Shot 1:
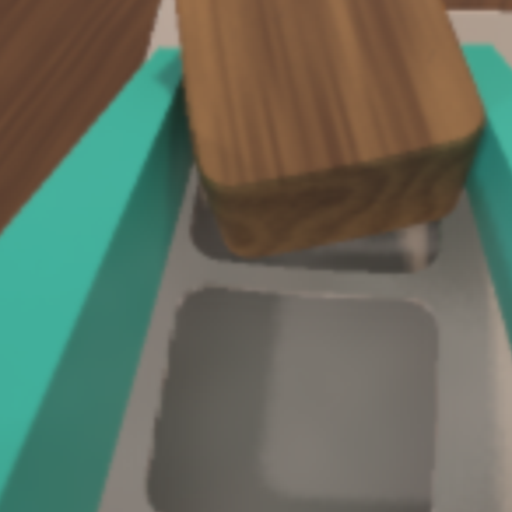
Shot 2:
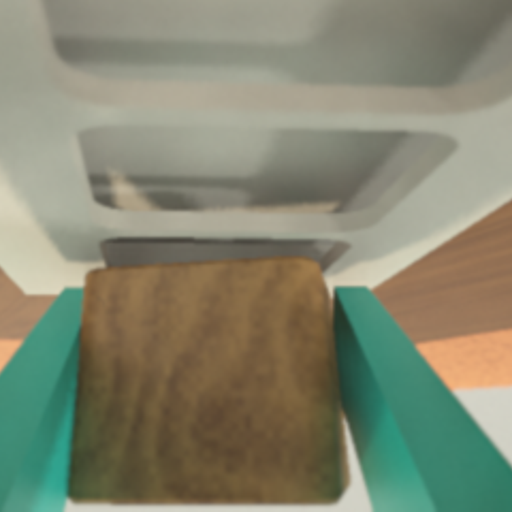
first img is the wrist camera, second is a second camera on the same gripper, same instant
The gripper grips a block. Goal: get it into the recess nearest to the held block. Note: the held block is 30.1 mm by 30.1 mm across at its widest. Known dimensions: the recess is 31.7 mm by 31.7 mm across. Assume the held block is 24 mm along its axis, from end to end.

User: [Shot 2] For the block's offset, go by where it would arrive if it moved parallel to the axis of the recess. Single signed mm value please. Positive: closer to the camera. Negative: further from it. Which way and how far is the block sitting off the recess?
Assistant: -2
